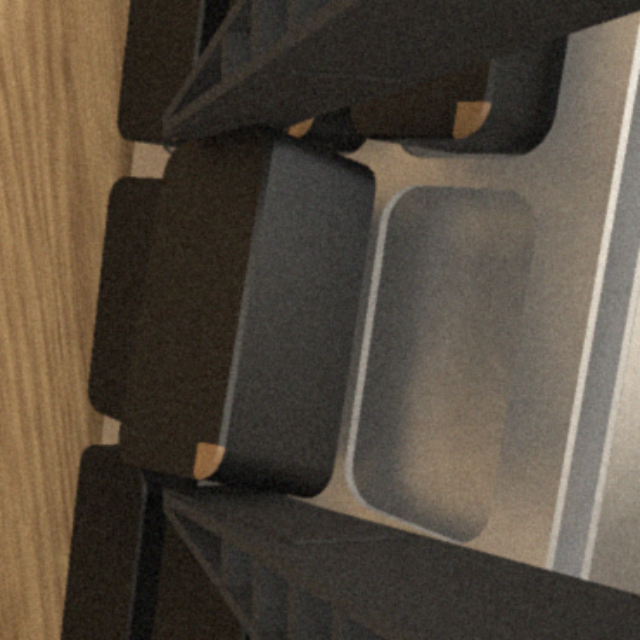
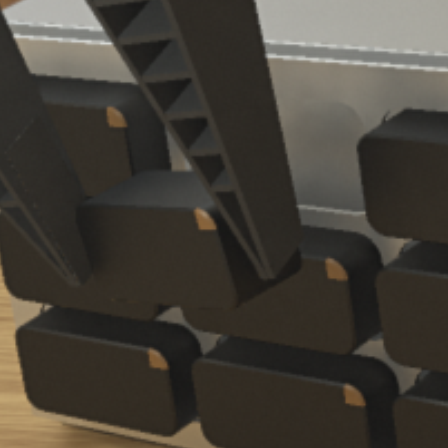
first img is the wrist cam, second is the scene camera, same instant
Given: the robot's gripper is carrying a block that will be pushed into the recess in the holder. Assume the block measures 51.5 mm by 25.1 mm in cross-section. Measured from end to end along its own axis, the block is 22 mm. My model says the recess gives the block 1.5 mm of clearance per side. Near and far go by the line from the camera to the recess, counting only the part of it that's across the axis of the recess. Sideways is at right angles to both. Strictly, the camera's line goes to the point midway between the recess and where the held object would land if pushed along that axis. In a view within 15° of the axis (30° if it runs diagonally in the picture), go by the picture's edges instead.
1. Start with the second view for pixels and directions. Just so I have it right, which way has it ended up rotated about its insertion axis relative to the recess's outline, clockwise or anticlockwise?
Anticlockwise
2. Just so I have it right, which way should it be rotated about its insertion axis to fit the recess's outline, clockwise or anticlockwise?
Clockwise
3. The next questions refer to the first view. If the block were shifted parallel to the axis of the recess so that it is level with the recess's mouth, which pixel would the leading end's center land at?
(383, 331)
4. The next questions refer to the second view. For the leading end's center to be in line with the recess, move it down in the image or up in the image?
up
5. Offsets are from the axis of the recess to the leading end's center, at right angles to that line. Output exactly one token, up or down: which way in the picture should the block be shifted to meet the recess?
up
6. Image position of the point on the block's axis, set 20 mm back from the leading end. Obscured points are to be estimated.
(157, 253)
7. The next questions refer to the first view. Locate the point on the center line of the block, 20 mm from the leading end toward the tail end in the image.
(197, 301)
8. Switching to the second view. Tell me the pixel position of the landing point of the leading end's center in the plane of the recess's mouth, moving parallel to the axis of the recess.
(268, 188)
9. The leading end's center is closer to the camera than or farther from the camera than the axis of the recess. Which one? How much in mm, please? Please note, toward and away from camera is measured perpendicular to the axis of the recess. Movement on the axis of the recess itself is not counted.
farther, 7.6 mm
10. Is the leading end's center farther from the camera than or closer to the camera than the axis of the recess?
farther
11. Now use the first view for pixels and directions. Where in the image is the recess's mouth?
(431, 359)
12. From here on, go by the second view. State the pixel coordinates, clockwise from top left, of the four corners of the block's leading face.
(138, 171), (276, 174), (306, 271), (166, 261)
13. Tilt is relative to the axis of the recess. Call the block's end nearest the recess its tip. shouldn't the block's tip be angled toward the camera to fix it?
no
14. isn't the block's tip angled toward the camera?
yes
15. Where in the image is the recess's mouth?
(272, 150)
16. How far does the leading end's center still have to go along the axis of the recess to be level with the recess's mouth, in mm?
19.8 mm
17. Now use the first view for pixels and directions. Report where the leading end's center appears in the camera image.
(296, 328)
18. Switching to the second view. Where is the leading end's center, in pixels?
(219, 219)
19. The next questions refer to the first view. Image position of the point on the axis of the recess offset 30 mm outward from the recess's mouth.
(292, 357)
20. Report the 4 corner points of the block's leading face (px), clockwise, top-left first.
(268, 184), (379, 164), (329, 498), (221, 477)
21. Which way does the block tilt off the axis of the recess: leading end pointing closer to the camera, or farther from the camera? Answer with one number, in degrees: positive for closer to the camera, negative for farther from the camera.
1
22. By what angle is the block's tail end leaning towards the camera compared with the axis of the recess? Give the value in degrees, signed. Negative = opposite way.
-1
